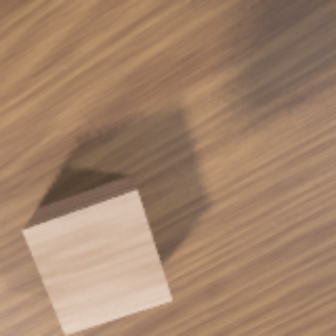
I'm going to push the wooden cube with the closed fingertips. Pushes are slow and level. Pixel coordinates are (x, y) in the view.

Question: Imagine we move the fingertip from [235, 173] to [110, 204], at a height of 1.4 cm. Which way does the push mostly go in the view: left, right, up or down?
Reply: left

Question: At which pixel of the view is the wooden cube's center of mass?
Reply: [99, 251]

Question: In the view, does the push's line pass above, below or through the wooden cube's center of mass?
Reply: Above it

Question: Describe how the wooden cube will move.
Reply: It slides, and turns counterclockwise by about 40° (seen from above).
